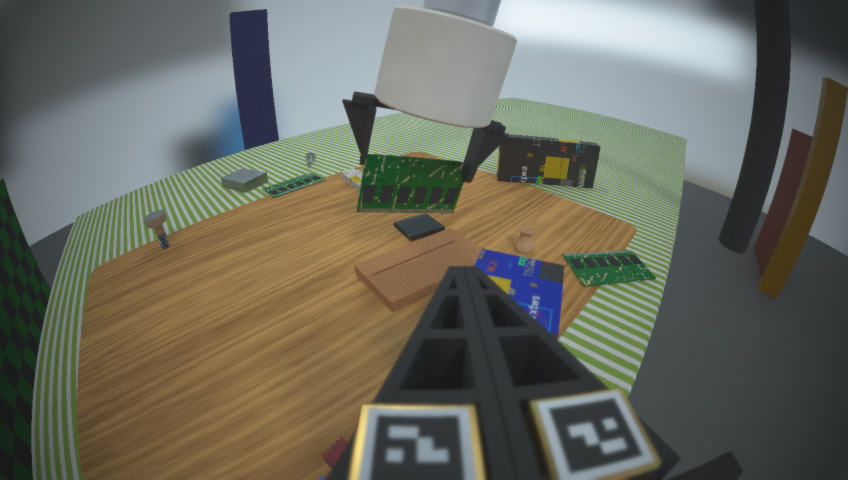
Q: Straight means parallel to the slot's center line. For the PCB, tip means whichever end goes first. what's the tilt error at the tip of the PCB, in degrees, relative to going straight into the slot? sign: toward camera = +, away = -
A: -5°
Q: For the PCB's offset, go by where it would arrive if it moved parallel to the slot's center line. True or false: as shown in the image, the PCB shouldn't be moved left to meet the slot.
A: True
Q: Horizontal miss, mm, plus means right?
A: -6.5 mm
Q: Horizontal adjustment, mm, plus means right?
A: 6.5 mm
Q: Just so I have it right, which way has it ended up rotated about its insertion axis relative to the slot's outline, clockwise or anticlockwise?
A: Clockwise
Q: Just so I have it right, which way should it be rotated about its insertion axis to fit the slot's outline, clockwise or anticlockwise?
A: Anticlockwise
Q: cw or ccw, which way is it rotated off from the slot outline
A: cw
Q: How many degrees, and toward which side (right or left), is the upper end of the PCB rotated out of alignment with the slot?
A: 14° to the right
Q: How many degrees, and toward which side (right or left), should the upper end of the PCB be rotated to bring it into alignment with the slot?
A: 14° to the left
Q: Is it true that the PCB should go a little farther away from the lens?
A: No
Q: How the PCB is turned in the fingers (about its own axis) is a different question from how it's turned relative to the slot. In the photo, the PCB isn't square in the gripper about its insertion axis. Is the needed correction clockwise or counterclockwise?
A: Clockwise
